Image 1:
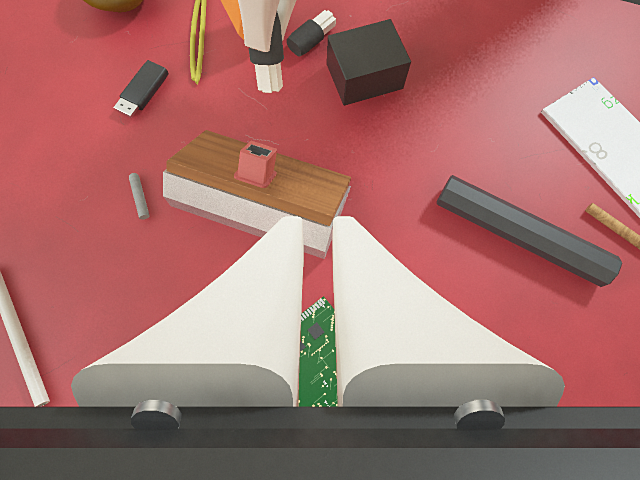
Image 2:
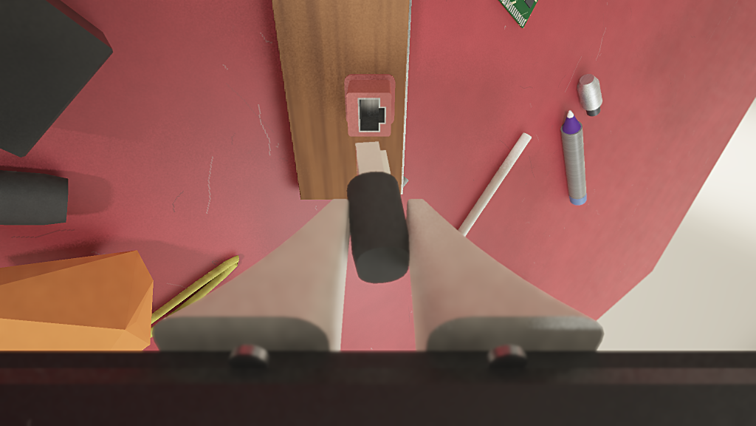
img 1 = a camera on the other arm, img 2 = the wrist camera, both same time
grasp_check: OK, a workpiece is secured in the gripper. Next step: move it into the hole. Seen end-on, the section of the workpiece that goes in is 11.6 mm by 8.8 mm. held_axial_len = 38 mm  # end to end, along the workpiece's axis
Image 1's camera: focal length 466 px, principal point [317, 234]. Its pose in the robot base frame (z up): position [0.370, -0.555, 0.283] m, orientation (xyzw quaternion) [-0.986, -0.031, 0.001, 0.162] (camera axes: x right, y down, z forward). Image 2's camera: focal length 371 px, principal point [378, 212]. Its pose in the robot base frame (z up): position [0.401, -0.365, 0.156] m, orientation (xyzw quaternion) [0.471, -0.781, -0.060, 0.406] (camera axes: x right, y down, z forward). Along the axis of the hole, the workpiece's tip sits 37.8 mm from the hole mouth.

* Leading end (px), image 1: [270, 88]
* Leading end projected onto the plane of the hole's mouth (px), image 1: [261, 151]
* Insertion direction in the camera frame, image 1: [-0.20, 0.78, 0.60]
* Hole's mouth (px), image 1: [259, 150]
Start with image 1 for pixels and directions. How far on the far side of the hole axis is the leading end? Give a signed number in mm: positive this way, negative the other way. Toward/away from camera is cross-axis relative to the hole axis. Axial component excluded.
-1
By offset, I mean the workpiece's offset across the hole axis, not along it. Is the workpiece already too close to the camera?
Yes
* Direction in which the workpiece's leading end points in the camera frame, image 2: [-0.12, -0.75, 0.65]
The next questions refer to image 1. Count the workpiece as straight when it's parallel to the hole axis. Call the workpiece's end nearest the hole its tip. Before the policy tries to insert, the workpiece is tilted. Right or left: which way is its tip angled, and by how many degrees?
Right, 15 degrees
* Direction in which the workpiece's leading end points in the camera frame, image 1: [0.05, 0.76, 0.65]
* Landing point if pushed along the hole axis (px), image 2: [369, 111]
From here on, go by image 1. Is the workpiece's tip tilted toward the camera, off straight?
No.
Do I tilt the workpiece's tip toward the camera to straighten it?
Yes.
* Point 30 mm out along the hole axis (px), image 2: [367, 150]
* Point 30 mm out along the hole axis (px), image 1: [265, 101]
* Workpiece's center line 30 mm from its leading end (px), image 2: [378, 237]
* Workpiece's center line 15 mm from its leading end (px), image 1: [267, 60]
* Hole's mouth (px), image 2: [369, 115]
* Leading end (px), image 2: [367, 157]
